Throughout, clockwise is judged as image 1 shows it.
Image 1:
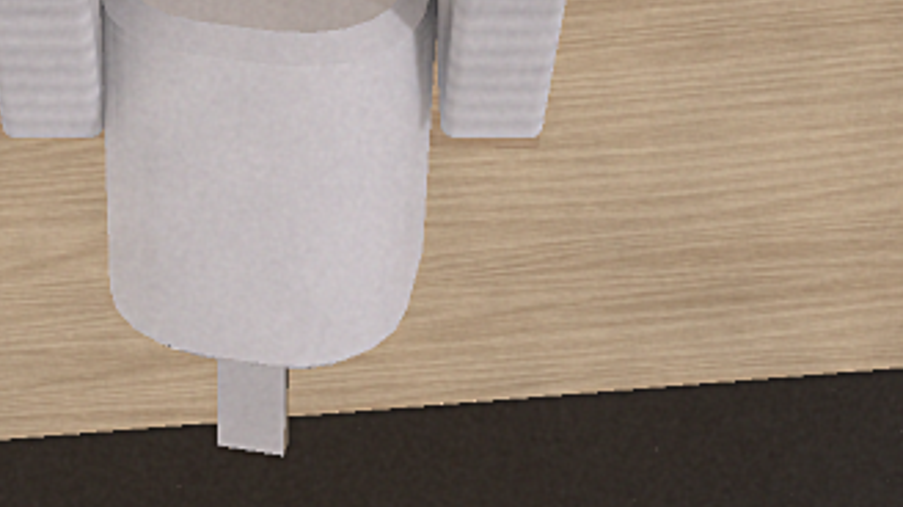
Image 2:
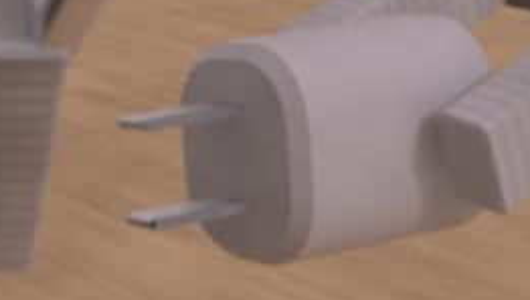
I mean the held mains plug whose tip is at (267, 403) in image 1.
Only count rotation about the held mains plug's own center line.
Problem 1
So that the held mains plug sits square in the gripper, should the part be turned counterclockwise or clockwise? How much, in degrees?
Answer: counterclockwise, 13 deg

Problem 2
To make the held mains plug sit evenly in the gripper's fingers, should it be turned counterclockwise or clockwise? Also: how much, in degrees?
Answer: counterclockwise, 13 deg
